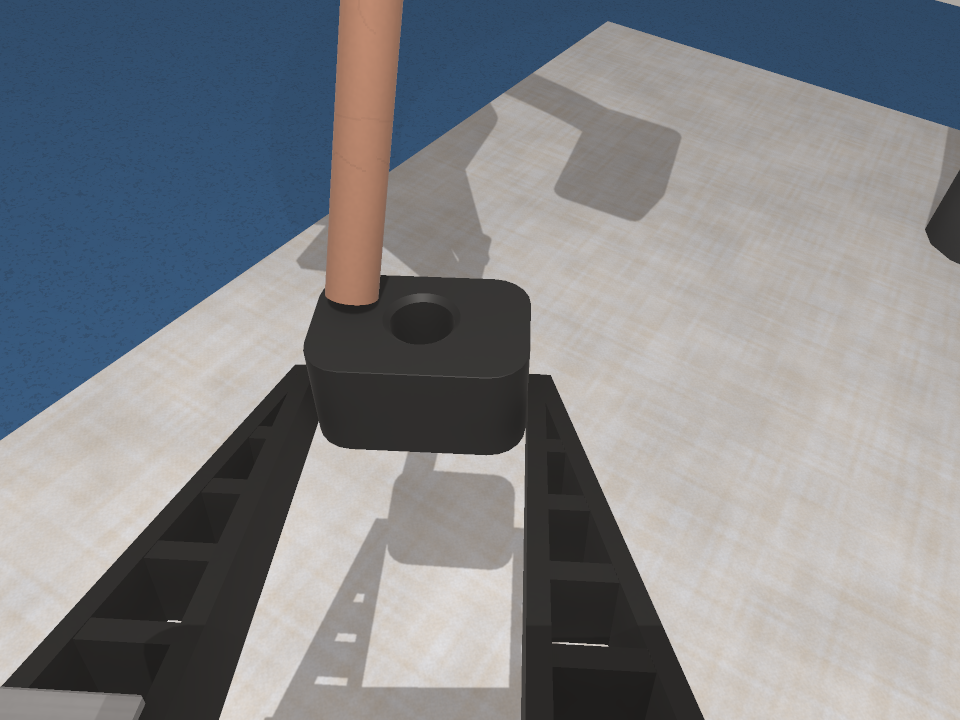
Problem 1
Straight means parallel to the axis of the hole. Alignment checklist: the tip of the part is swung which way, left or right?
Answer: left
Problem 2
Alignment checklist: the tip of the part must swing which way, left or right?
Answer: right
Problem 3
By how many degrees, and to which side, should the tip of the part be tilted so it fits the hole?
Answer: 11° to the right
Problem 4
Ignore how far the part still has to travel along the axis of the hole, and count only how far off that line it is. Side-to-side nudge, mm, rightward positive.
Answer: 10.9 mm
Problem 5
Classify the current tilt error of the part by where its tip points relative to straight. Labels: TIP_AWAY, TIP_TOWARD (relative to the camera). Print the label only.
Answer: TIP_TOWARD
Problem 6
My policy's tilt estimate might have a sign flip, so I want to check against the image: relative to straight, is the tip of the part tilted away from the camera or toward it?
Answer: The tip is tilted toward the camera.
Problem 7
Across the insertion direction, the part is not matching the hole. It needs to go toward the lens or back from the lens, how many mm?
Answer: Toward the lens, 5.5 mm.
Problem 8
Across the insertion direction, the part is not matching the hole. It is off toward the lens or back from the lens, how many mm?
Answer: Back from the lens, 5.5 mm.
